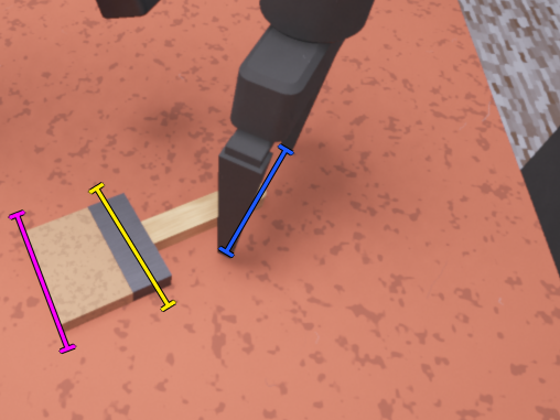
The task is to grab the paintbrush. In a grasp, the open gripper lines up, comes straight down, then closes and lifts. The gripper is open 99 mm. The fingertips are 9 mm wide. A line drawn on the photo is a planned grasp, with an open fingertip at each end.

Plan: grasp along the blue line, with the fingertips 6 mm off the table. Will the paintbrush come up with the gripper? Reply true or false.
false
